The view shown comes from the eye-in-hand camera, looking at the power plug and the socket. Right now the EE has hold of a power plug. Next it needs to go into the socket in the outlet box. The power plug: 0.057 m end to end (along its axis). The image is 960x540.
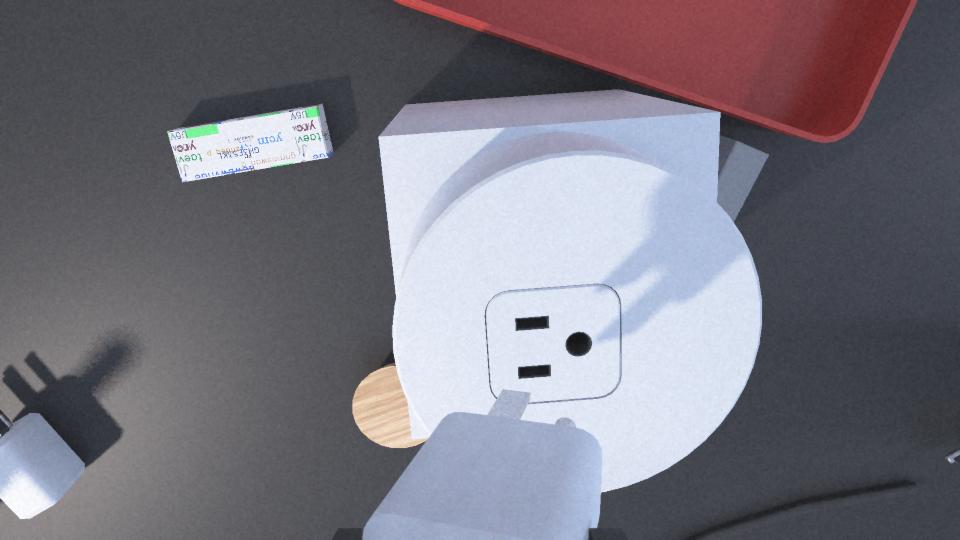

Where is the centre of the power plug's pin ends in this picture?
x=539, y=422

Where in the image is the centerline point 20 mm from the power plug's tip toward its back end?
x=518, y=470

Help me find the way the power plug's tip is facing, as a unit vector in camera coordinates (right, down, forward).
[0.28, -0.26, 0.92]

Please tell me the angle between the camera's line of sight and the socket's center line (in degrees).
25

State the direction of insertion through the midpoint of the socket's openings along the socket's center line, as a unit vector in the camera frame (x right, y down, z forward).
[-0.04, -0.30, 0.95]

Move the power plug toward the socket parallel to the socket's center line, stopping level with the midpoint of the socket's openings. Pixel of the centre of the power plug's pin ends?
x=530, y=384

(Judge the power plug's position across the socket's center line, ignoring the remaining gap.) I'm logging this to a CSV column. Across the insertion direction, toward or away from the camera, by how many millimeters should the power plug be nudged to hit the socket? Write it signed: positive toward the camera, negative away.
8.1

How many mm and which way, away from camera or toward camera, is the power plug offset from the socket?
8.1 mm away from the camera.

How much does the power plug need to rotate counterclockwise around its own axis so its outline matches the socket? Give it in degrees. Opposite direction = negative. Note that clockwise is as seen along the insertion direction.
3

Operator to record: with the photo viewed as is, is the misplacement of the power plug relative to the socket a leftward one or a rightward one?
Leftward

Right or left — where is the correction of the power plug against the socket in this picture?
Right

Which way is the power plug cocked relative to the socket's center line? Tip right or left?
Right

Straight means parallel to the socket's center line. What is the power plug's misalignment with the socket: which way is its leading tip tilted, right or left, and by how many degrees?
Right, 18 degrees

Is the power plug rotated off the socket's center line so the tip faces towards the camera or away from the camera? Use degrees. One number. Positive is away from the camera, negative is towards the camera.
7

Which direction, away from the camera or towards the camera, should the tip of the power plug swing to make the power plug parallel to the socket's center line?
Towards
